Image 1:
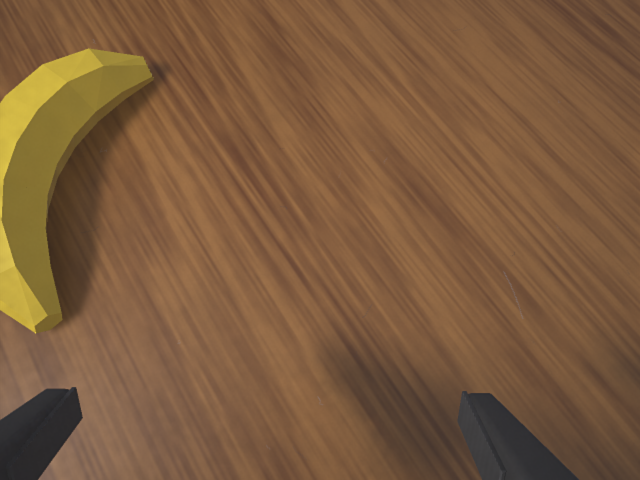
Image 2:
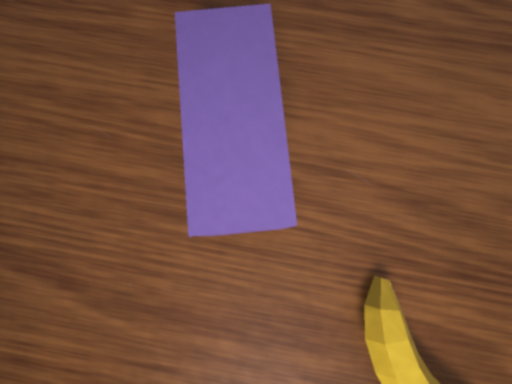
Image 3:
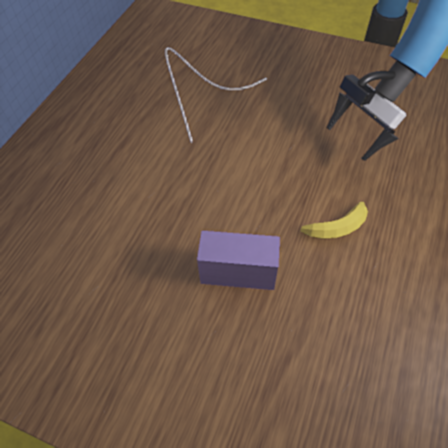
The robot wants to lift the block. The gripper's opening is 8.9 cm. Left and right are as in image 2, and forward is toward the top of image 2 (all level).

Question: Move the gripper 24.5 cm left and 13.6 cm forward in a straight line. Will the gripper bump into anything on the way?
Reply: Yes
